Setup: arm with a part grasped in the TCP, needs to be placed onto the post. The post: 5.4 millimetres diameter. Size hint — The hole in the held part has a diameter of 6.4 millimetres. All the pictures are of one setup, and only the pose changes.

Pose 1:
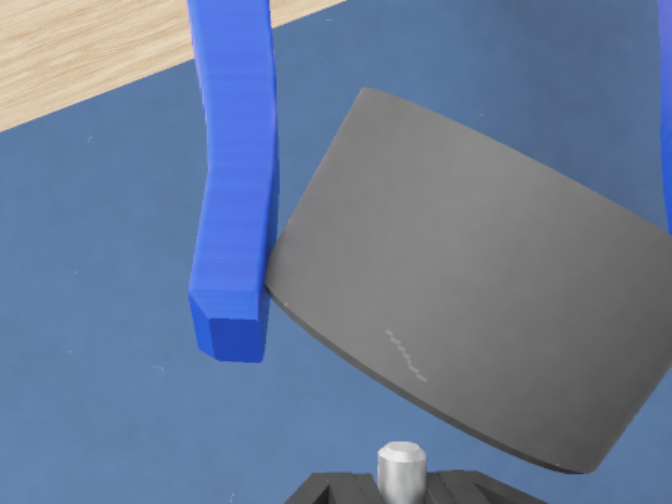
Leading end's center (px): (419, 366)
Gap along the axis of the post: 10.5 mm

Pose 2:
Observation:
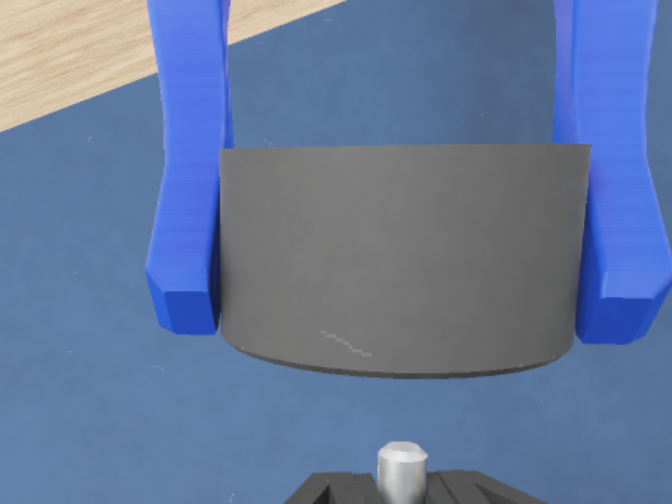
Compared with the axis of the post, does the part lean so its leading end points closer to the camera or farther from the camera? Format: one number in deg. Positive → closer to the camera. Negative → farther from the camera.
0
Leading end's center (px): (389, 337)
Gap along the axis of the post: 11.6 mm

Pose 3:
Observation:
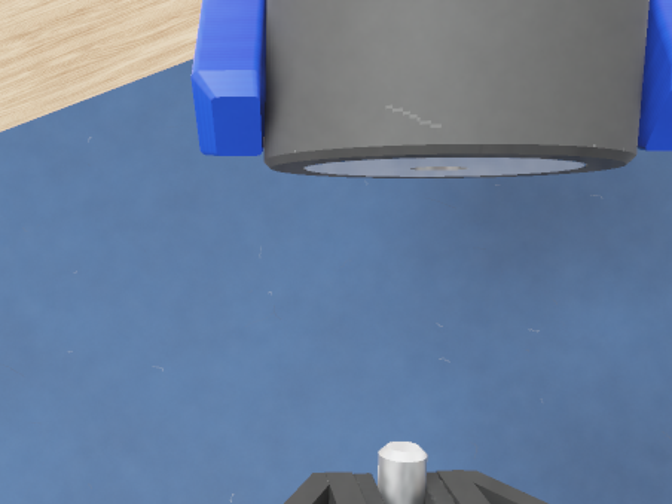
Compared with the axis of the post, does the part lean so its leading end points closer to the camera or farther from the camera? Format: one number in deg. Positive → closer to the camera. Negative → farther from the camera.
5
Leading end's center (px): (439, 168)
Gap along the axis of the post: 30.8 mm

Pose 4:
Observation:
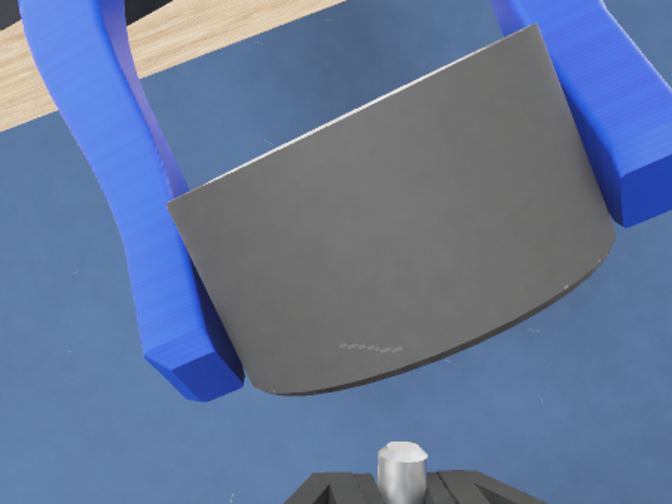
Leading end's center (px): (421, 309)
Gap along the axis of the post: 16.4 mm

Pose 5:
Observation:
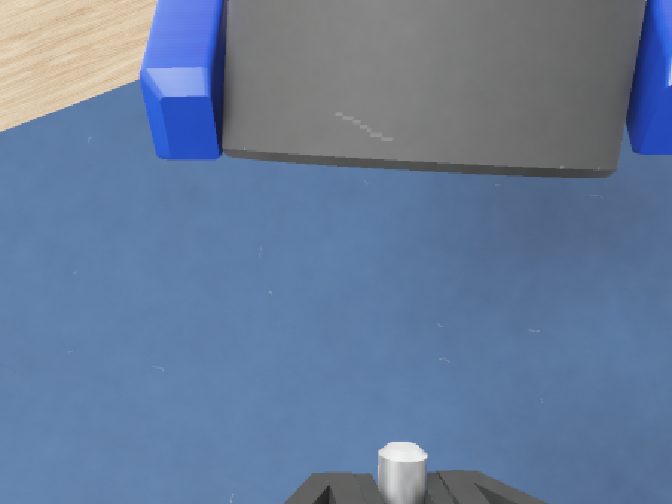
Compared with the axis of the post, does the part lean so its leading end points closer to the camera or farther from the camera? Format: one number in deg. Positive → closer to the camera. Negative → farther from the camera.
0
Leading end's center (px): (408, 165)
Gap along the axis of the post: 31.2 mm

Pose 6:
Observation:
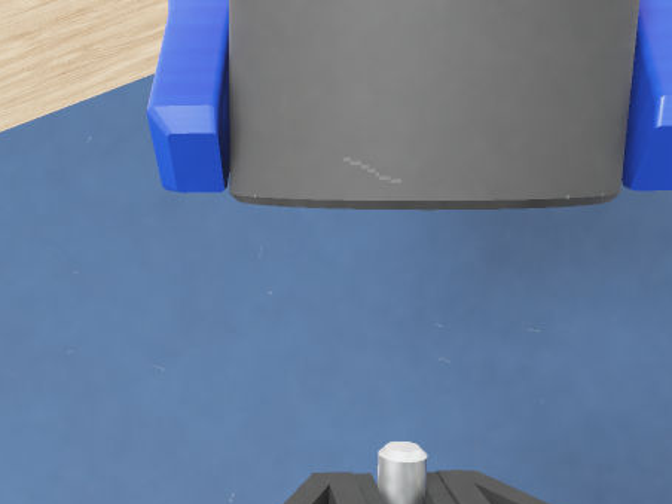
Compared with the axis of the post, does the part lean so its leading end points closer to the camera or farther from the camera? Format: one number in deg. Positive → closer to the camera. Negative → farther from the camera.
0
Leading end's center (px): (414, 198)
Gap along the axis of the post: 27.8 mm

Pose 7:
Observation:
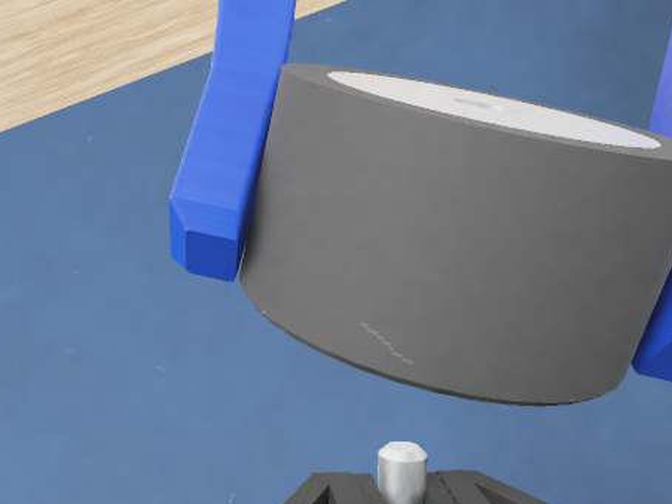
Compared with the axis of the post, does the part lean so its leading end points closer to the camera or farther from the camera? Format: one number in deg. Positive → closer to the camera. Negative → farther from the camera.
-8
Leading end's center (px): (423, 317)
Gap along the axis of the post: 15.8 mm

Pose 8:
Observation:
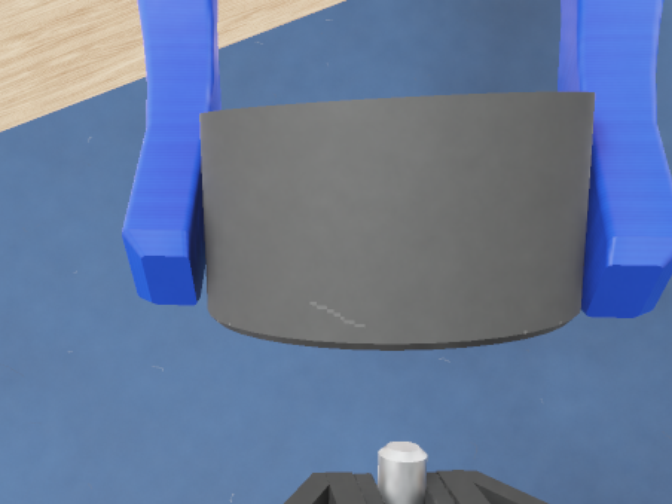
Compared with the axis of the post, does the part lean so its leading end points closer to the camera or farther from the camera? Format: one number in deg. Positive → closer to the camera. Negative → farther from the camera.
-1
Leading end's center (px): (386, 309)
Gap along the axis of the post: 15.8 mm
